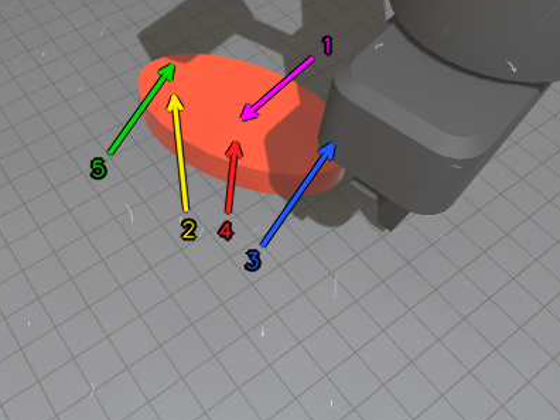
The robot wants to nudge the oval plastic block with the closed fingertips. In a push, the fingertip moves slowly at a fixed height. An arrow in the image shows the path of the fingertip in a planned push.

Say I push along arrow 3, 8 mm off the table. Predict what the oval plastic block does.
It slides, and turns counterclockwise by about 25° (seen from above).
